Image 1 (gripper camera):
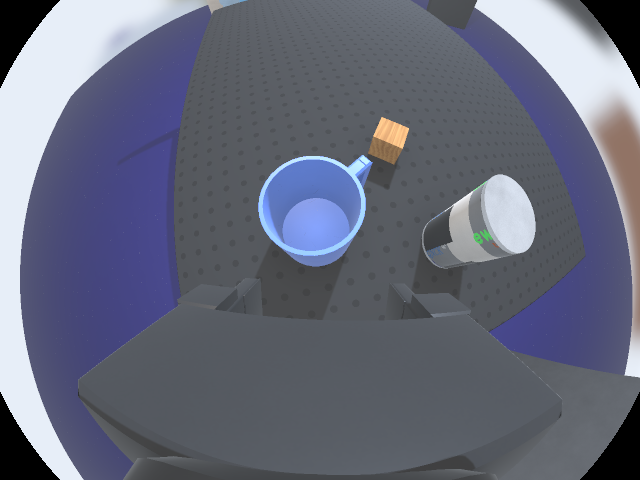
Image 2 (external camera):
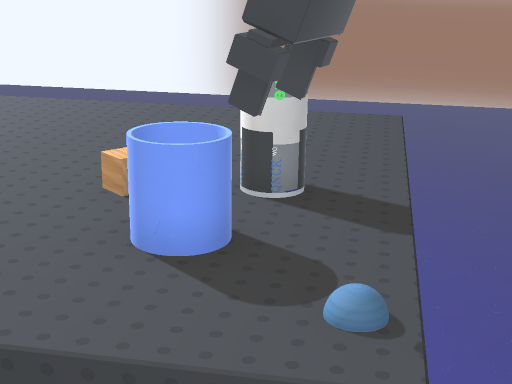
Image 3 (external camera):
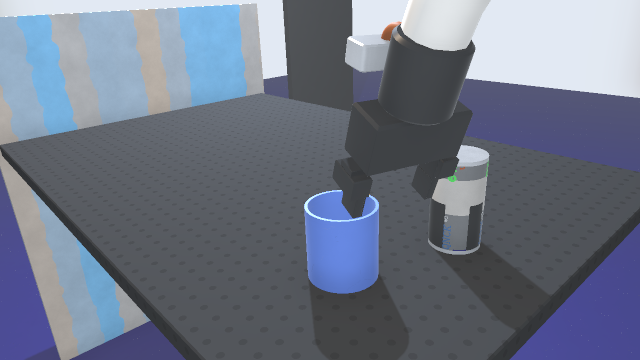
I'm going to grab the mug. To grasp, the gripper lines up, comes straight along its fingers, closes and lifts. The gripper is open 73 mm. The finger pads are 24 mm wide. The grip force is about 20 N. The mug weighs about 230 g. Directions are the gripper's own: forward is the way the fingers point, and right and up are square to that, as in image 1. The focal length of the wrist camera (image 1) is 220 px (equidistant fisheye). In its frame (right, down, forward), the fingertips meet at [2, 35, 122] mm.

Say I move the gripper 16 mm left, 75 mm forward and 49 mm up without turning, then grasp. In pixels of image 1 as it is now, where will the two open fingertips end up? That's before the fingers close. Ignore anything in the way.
[268, 210] and [351, 212]

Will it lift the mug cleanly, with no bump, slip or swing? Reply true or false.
false
